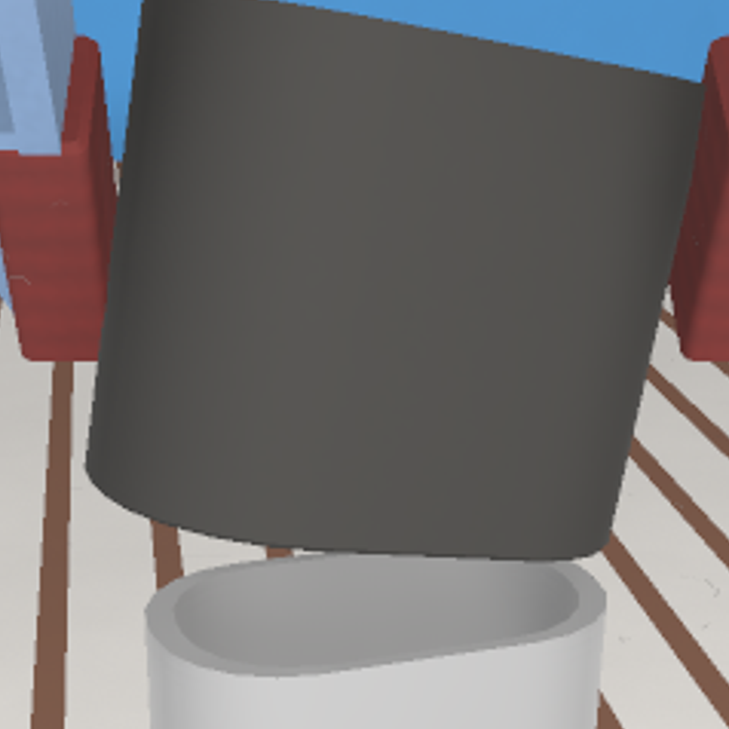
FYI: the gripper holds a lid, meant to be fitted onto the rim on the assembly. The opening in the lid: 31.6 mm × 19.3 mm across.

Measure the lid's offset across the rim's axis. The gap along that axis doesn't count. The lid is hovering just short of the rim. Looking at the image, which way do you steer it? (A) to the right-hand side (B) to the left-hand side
A
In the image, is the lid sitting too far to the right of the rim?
No
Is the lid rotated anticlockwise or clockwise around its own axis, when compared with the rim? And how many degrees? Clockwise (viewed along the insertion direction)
Anticlockwise, 4 degrees
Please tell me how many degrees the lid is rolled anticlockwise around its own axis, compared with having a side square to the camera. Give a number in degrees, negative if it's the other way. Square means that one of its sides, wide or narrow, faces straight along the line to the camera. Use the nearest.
27
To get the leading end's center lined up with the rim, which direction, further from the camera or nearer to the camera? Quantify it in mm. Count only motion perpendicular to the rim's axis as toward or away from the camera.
Nearer, 1.1 mm
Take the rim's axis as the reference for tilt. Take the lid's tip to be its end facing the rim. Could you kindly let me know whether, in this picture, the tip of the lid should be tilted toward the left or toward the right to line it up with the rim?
The tip should be tilted toward the right.
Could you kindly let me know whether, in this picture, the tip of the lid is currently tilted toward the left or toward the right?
The tip is tilted toward the left.
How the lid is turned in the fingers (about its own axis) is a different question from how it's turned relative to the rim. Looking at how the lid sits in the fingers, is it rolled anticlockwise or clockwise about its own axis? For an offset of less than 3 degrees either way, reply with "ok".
Anticlockwise
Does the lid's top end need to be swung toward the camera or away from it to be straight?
The top end needs to be swung toward the camera.
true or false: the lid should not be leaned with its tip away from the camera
false
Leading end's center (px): (351, 505)
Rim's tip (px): (378, 600)
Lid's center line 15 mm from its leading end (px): (393, 270)
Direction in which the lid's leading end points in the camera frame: [-0.16, 0.93, 0.32]
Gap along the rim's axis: 6.2 mm
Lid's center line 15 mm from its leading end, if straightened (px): (354, 272)
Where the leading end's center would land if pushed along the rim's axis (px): (350, 593)
